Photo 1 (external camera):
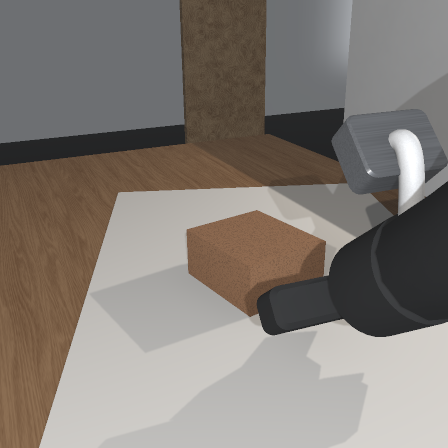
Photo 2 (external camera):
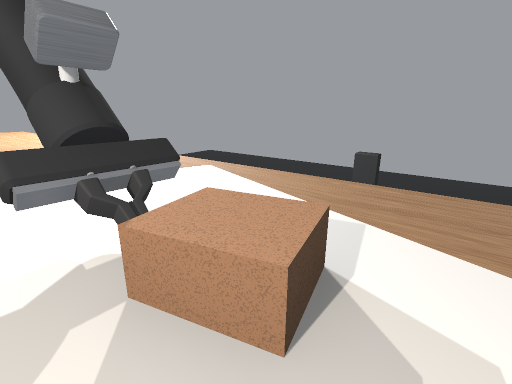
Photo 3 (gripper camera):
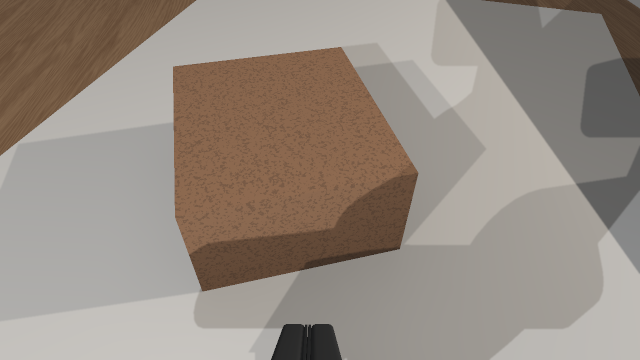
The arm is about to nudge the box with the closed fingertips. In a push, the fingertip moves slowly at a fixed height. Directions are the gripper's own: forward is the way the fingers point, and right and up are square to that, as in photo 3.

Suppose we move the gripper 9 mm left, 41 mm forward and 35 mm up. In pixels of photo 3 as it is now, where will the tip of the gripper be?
(289, 224)

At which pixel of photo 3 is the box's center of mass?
(280, 153)

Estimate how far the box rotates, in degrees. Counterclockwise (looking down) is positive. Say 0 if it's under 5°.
0

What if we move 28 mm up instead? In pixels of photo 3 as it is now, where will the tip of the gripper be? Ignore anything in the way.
(308, 269)

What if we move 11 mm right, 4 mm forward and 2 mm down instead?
(340, 353)

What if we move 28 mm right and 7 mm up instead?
(393, 335)
